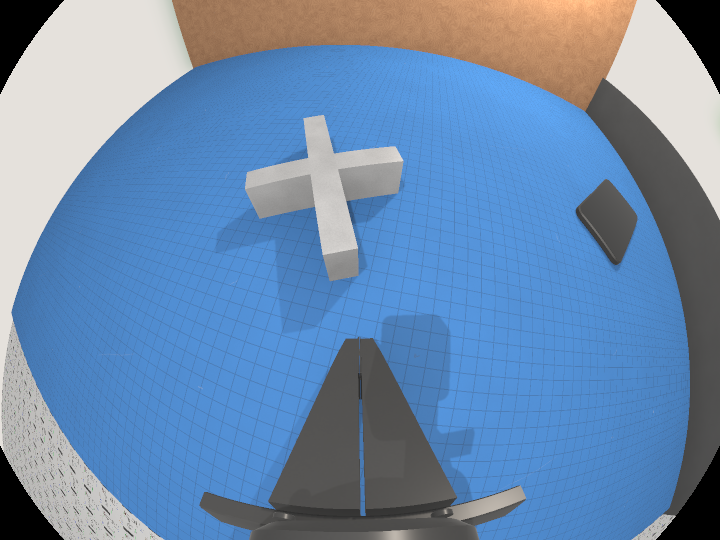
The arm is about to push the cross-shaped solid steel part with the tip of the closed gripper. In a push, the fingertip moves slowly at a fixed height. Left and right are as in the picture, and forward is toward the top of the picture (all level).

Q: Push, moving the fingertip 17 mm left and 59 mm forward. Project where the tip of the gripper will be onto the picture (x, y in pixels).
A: (331, 254)

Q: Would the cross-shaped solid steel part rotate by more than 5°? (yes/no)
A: no

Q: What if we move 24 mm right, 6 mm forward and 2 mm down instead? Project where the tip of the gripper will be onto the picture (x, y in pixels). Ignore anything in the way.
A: (403, 339)

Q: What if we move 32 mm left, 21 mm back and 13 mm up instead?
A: (292, 387)

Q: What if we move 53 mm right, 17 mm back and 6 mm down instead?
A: (453, 376)

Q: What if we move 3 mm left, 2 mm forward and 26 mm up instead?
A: (352, 338)

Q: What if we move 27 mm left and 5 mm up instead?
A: (307, 348)

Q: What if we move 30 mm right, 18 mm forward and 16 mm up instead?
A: (418, 309)
